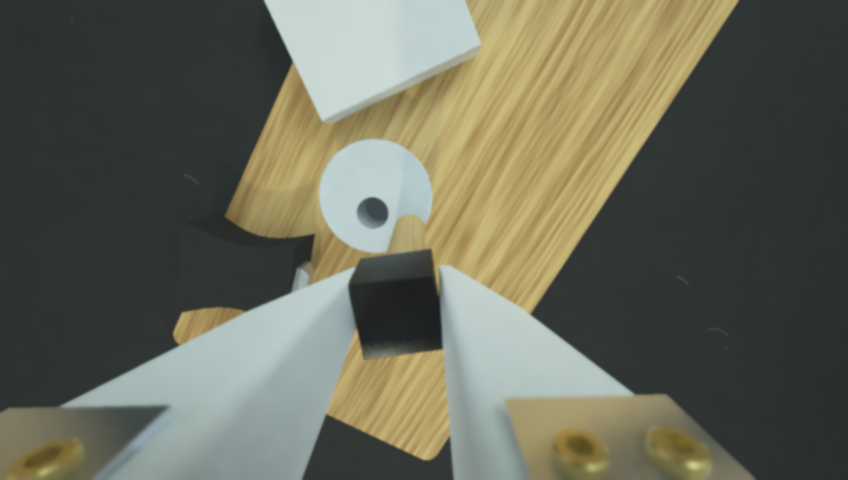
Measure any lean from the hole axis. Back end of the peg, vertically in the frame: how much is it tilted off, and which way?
5°, down

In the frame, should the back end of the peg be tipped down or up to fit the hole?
up

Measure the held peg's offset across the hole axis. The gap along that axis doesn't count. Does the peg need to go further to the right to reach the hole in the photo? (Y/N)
N

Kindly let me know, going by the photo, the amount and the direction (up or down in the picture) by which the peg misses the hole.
Down, 8.9 mm

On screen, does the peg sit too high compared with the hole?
No
